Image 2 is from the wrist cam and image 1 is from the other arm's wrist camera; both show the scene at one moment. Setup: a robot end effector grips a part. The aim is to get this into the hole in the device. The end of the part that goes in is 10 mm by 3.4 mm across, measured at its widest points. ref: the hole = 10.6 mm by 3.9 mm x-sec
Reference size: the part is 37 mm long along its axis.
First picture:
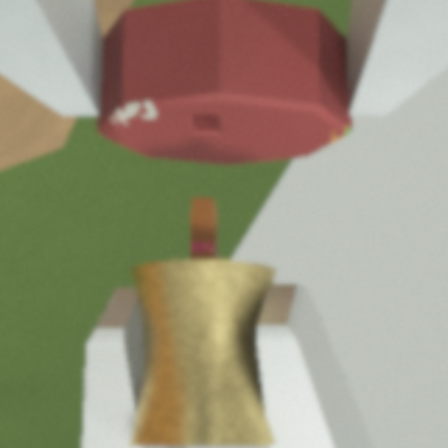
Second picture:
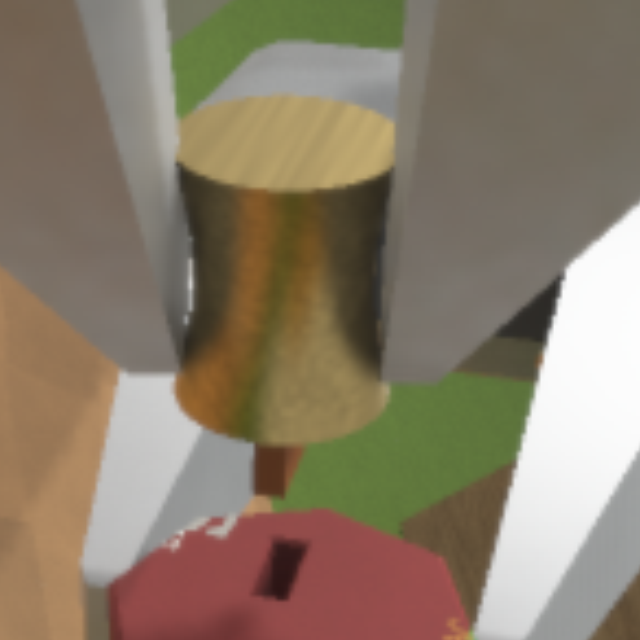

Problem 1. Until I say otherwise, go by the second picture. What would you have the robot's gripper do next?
It's lined up and straight, so guide it straight in.
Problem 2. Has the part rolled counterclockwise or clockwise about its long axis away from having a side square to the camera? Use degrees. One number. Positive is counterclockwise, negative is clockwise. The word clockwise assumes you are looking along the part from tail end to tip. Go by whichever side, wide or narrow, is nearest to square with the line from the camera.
-13
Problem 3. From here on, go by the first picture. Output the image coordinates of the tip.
(204, 203)
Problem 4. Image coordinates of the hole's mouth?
(205, 125)
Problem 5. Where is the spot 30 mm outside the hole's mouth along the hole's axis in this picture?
(204, 315)
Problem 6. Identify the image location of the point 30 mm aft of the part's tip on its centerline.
(203, 397)
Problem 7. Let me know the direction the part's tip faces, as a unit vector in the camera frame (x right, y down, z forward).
[0.00, -0.99, 0.15]
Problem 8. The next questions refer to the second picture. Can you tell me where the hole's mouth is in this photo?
(279, 567)
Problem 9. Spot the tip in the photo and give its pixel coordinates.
(279, 473)
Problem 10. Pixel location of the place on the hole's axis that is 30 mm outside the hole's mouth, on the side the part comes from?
(284, 327)
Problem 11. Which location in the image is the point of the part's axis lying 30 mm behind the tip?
(285, 211)
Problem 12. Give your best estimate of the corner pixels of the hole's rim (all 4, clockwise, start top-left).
(273, 538), (306, 543), (285, 598), (250, 592)
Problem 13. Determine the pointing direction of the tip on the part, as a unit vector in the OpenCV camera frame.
[-0.01, 0.78, 0.62]
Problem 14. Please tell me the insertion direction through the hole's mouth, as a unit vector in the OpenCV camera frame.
[-0.01, 0.78, 0.62]
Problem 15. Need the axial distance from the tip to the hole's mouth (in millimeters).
13 mm
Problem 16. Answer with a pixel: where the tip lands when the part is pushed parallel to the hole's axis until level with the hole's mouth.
(277, 567)
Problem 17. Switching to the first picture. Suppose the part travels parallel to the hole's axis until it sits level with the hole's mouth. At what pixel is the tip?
(204, 125)
